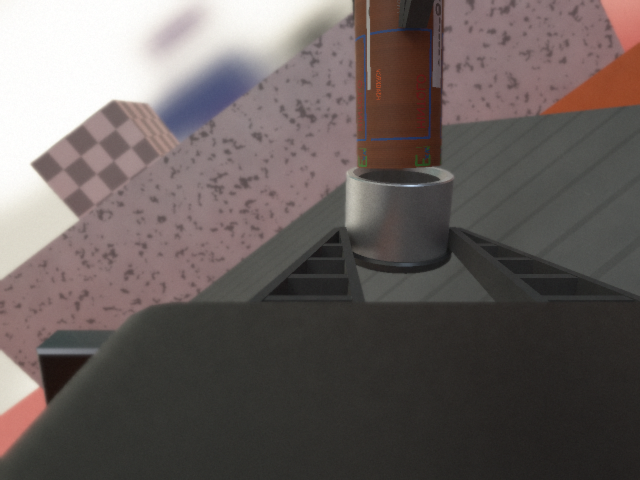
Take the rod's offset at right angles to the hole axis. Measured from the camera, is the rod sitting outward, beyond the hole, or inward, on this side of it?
Inward
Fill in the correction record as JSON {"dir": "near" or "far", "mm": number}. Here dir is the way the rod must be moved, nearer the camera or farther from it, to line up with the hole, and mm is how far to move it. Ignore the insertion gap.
{"dir": "far", "mm": 3.3}
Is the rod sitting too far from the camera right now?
No
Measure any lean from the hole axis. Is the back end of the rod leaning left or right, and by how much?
Left, 3.5°
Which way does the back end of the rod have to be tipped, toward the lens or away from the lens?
Toward the lens
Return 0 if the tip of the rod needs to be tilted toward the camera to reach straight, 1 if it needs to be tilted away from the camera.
1
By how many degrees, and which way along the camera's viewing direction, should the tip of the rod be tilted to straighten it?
7.9° away from the camera
